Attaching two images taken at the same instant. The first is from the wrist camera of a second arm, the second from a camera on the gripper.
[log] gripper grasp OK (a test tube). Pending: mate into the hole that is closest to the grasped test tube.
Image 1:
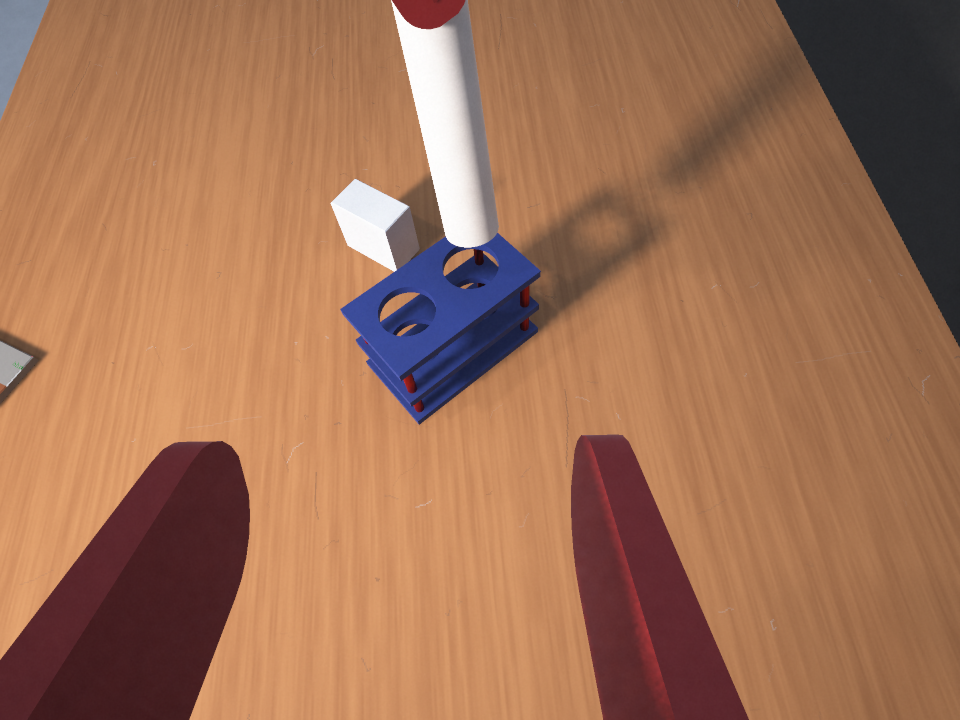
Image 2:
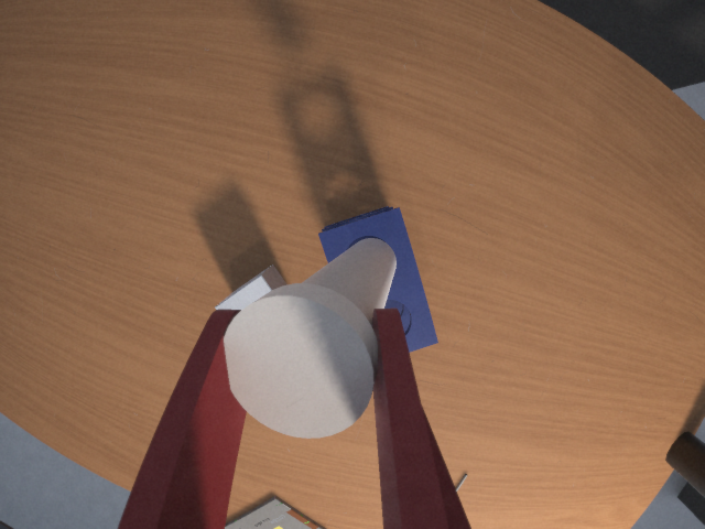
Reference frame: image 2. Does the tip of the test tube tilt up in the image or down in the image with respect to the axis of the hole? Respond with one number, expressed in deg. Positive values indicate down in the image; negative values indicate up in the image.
0

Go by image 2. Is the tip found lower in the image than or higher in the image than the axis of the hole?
Higher

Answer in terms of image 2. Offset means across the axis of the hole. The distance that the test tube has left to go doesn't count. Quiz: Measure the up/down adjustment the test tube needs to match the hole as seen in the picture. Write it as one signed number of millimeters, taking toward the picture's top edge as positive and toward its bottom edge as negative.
-3 mm

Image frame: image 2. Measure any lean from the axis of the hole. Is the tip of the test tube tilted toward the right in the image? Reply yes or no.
yes

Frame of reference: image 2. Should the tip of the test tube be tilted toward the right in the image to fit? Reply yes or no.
no
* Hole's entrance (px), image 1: (470, 265)
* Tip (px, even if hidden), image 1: (472, 230)
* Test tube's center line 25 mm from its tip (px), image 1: (463, 184)
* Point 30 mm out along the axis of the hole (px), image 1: (465, 225)
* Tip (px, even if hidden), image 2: (371, 262)
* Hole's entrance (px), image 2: (368, 260)
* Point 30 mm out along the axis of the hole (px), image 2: (372, 269)
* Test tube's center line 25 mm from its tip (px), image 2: (365, 272)
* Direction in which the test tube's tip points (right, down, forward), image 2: [0.17, -0.17, 0.97]
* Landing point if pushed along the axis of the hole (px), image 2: (368, 255)
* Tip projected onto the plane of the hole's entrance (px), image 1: (475, 263)

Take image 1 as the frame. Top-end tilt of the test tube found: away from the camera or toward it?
The top end is tilted 10° away from the camera.
